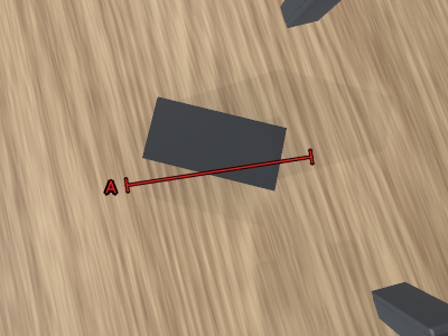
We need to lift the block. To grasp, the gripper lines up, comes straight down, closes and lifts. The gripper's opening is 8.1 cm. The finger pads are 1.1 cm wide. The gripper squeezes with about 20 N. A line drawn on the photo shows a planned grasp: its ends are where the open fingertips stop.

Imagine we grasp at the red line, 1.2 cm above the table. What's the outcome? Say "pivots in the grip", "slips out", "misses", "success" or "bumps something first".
slips out
